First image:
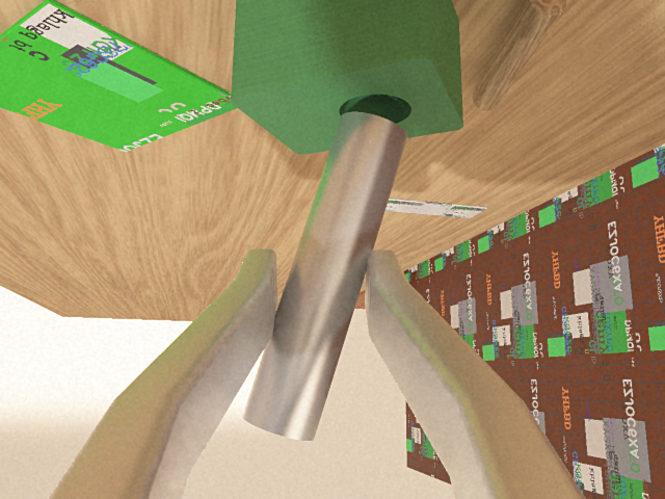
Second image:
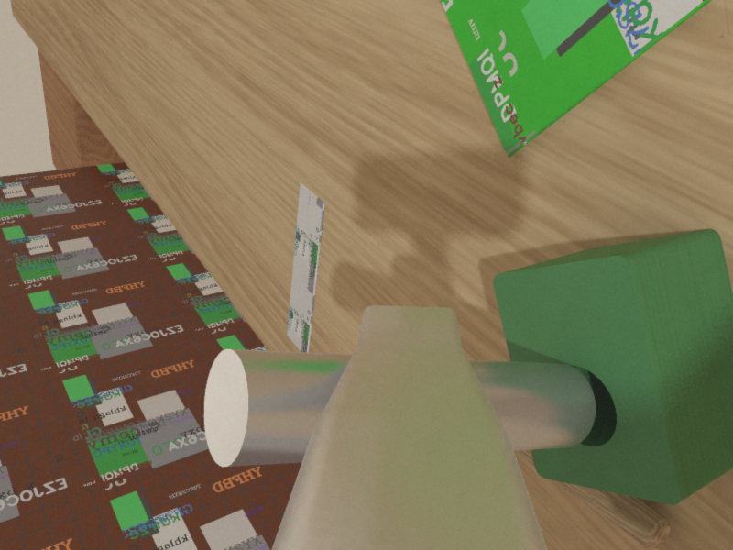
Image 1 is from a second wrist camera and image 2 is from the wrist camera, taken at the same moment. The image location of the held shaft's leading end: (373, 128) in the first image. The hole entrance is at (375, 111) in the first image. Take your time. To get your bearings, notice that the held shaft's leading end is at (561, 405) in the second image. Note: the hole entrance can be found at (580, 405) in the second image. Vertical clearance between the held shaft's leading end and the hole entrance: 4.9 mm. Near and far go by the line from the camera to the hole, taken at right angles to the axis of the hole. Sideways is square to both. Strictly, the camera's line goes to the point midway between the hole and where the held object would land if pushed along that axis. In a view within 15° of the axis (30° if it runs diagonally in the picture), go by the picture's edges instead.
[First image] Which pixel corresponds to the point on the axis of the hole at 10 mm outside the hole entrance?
(375, 138)

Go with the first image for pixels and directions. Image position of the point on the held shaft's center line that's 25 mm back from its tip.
(352, 194)

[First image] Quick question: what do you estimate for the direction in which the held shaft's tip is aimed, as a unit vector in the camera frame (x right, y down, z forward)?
[0.30, -0.94, 0.14]

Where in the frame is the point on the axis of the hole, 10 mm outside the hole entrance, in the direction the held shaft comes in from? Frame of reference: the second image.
(558, 416)

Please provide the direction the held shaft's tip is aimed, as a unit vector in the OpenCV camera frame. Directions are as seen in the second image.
[0.84, 0.10, 0.54]

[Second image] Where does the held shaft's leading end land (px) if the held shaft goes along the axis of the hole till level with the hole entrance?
(572, 400)

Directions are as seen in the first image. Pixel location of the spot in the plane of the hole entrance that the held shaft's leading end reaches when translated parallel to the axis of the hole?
(373, 115)

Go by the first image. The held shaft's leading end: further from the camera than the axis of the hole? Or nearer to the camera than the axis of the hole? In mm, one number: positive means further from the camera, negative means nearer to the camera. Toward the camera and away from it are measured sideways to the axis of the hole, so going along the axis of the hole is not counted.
3

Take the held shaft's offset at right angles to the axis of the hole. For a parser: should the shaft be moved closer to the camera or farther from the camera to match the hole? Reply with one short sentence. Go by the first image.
It should be moved closer to the camera.

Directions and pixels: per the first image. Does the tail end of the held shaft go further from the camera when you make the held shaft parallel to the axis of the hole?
no

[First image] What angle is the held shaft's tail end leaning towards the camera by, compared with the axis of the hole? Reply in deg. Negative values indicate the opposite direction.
-3

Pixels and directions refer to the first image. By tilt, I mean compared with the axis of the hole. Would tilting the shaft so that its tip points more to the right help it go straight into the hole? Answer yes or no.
no
